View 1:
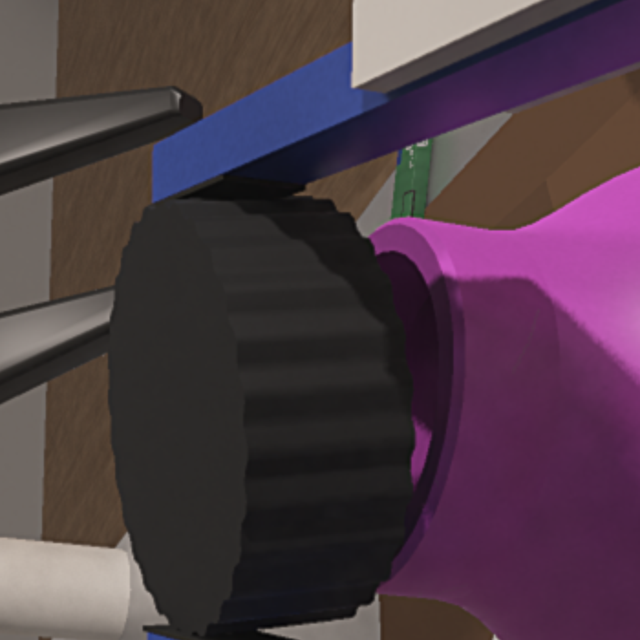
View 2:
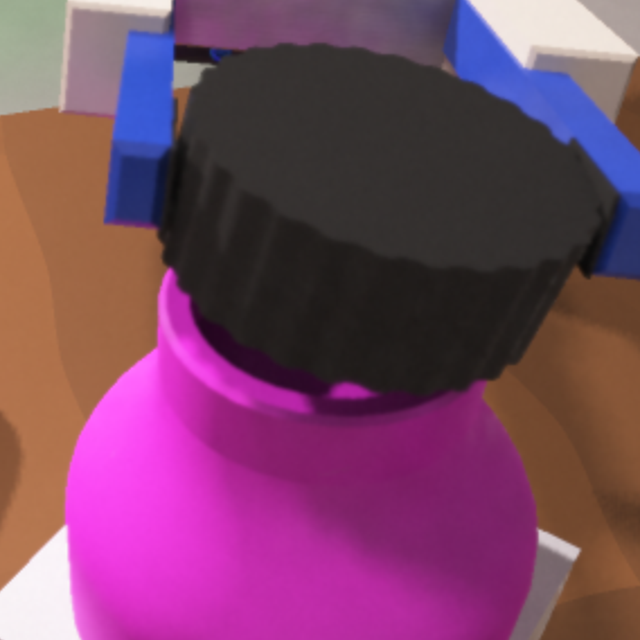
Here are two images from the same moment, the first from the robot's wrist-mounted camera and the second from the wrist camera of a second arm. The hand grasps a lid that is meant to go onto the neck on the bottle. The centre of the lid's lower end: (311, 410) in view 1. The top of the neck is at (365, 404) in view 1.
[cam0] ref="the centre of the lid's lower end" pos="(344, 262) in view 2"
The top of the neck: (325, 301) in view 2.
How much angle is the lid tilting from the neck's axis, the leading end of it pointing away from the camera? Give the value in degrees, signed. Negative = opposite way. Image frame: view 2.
-4
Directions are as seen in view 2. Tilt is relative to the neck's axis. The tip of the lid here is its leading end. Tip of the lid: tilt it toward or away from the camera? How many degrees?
Away, 4°
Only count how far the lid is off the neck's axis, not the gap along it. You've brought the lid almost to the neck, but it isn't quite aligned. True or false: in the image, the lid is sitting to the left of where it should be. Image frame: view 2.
False
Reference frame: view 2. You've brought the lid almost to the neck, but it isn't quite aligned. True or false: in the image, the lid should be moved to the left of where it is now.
True
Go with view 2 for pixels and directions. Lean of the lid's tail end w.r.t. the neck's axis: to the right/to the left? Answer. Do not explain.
right
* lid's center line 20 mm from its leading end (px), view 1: (170, 421)
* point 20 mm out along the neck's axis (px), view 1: (226, 387)
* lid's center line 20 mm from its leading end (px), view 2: (390, 145)
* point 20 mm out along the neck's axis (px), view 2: (343, 193)
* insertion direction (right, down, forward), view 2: [0.04, 0.72, 0.69]
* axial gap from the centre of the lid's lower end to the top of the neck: 7.7 mm
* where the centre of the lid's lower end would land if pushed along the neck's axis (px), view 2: (337, 301)
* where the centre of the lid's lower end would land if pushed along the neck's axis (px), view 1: (363, 417)
